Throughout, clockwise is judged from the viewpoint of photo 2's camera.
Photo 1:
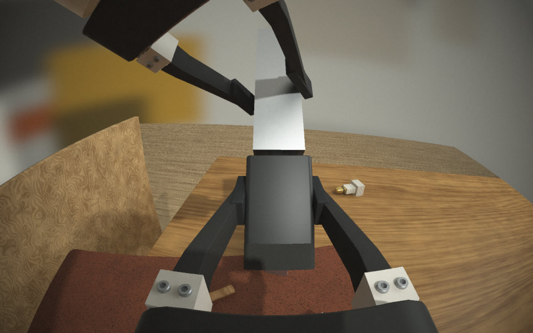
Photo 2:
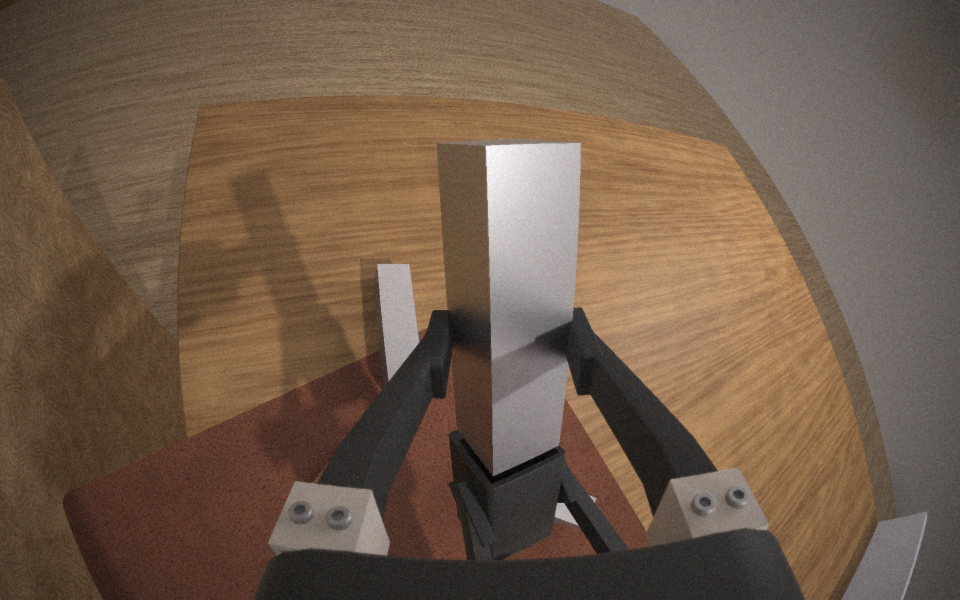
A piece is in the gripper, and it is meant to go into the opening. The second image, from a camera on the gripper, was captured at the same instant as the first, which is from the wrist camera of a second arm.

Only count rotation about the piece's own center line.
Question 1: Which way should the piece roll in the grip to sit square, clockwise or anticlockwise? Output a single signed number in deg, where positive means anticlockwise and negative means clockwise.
-30
